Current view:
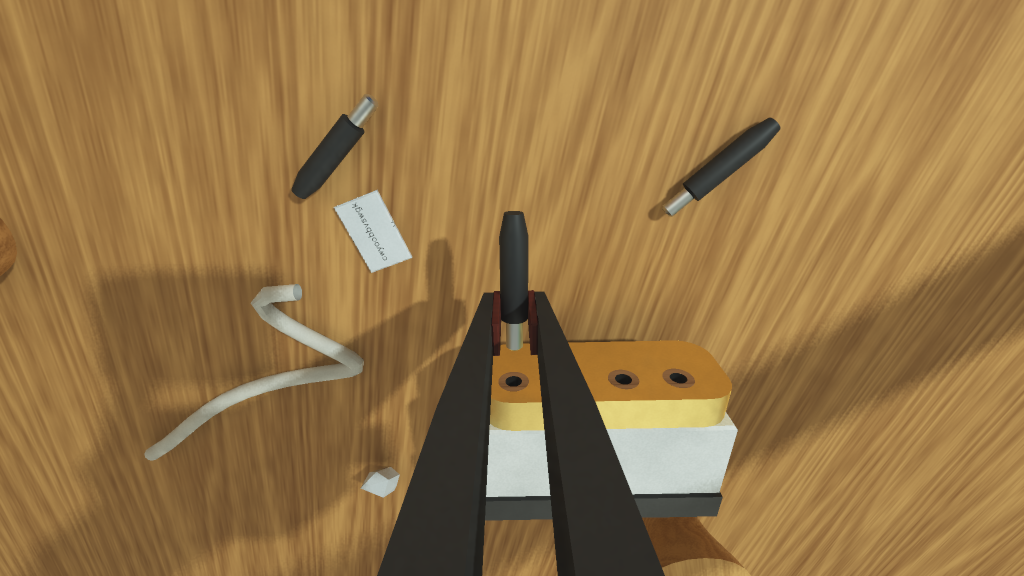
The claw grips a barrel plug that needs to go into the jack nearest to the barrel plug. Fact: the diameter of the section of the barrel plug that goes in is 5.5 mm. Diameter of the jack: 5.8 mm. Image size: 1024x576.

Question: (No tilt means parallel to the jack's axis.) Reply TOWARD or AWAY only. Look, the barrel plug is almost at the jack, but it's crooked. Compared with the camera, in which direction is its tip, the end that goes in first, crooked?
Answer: TOWARD
